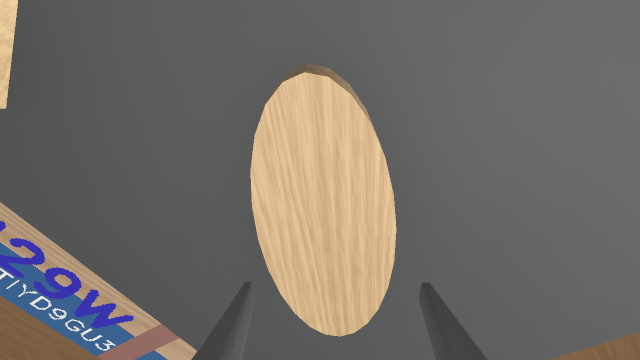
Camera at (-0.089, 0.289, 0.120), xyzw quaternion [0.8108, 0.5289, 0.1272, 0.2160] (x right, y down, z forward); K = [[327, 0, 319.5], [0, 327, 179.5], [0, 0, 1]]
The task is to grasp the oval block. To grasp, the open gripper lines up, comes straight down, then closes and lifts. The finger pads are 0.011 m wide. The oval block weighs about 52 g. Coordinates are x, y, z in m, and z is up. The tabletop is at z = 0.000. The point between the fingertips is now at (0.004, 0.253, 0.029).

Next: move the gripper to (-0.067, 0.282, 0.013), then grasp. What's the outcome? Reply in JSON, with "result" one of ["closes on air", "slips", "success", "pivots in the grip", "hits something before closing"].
{"result": "slips"}
